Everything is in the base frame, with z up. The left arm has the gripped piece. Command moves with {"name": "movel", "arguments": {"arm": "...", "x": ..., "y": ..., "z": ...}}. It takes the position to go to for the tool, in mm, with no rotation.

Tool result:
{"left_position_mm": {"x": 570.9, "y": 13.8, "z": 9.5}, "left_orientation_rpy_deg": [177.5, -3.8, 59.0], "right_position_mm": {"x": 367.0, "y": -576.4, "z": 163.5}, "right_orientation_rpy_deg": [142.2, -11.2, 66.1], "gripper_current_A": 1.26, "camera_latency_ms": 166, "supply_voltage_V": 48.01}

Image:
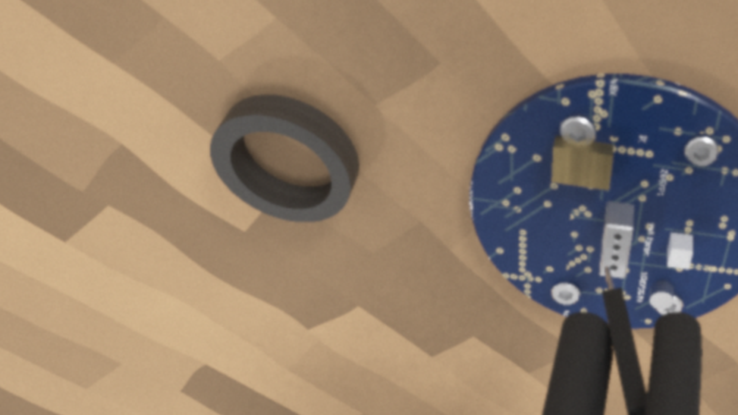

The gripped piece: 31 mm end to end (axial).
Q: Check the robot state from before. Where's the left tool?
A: {"x": 570.9, "y": 13.8, "z": 9.5}
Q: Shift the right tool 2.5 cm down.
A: {"name": "movel", "arguments": {"arm": "right", "x": 367.0, "y": -576.4, "z": 138.5}}
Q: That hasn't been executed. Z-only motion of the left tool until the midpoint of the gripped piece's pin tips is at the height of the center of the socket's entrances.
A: {"name": "movel", "arguments": {"arm": "left", "x": 570.9, "y": 13.8, "z": 1.5}}
